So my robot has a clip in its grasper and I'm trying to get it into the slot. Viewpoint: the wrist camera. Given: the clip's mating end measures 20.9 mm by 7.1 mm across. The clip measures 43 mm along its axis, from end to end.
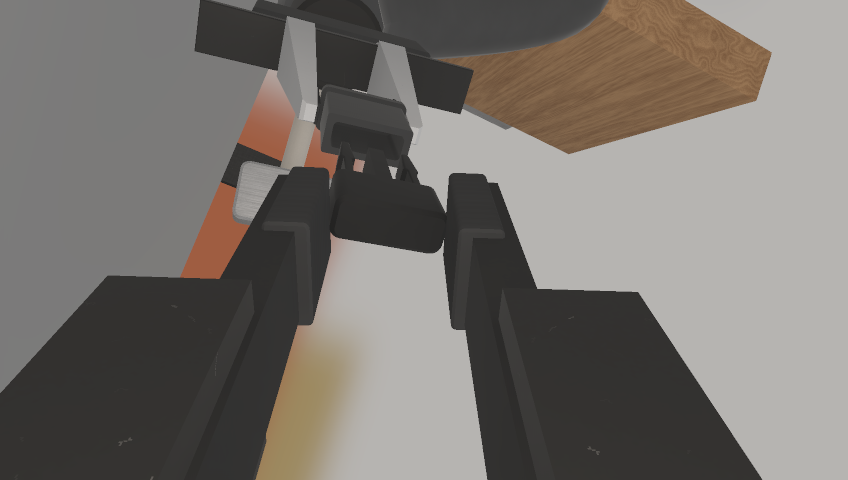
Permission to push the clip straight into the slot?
Yes. It's lined up and straight, so guide it straight in.

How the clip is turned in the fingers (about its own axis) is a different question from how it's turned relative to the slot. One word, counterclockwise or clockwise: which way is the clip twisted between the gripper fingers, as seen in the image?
clockwise

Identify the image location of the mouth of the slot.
[367, 141]

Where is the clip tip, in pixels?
[372, 160]

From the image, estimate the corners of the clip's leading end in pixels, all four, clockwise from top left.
[341, 140], [408, 155], [402, 179], [336, 165]

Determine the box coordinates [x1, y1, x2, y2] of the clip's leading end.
[336, 140, 408, 179]

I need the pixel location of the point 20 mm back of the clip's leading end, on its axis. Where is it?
[379, 187]

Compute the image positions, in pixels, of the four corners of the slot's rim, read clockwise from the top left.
[334, 121], [405, 137], [398, 161], [328, 146]

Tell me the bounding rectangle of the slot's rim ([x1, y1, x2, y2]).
[328, 121, 405, 161]

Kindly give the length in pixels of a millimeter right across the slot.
3.3

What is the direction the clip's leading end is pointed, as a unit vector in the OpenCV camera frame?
[-0.17, -0.45, 0.88]

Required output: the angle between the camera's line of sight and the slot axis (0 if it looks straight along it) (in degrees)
18

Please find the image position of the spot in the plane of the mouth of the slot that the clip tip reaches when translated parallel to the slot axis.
[367, 141]
